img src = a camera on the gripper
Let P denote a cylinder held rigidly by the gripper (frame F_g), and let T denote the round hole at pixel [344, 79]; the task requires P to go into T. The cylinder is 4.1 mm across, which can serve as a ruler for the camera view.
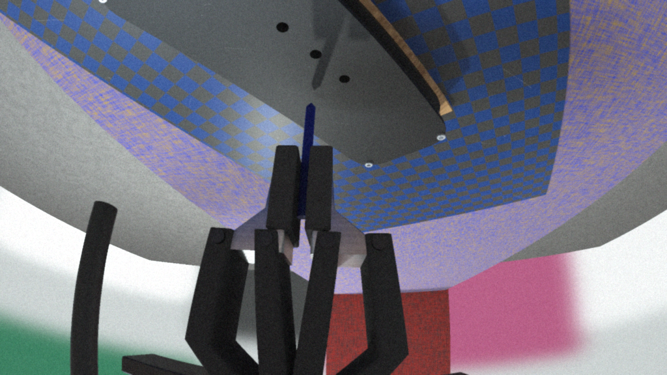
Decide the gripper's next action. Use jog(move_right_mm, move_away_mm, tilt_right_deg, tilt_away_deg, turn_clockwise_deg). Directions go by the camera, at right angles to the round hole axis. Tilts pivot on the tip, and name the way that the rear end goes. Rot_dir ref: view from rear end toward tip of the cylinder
jog(13.4, -11.8, 0, 0, 0)
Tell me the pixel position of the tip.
(311, 103)
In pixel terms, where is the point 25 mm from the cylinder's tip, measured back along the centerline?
(307, 151)
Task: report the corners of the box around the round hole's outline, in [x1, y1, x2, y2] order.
[338, 75, 349, 83]
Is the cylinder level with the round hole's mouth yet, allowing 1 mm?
no
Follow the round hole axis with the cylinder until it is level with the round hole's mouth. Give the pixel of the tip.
(311, 97)
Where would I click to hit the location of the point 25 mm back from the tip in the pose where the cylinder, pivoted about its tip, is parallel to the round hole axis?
(306, 151)
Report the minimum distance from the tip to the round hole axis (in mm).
17.8
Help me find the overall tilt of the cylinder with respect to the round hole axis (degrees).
0
